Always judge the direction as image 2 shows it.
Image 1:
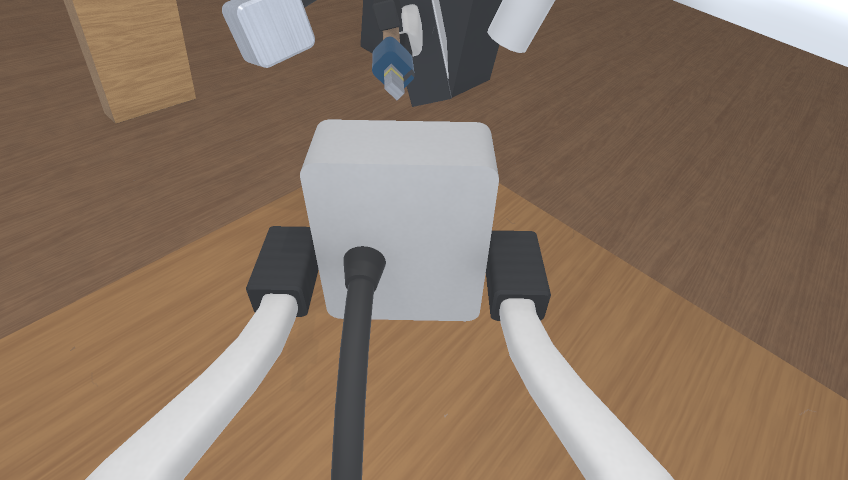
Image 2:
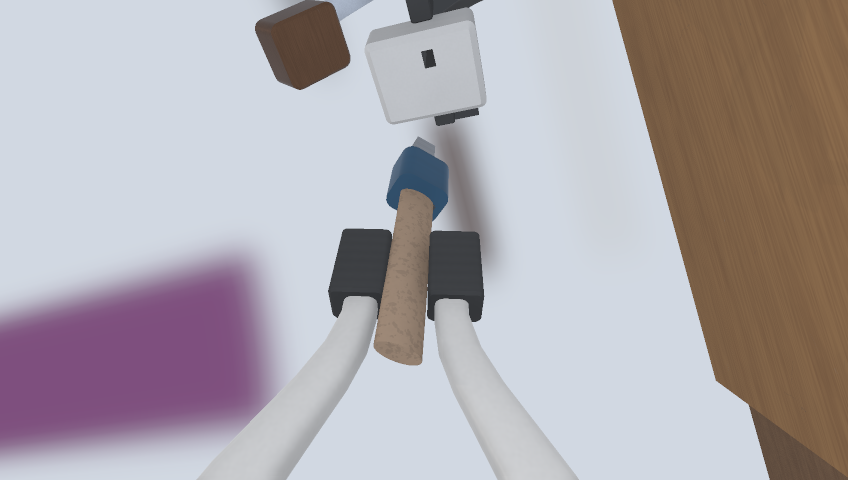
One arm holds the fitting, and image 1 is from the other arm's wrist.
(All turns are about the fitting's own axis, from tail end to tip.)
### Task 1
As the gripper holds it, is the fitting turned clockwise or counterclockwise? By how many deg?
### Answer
30 degrees clockwise
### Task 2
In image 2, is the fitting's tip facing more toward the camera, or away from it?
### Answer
Away
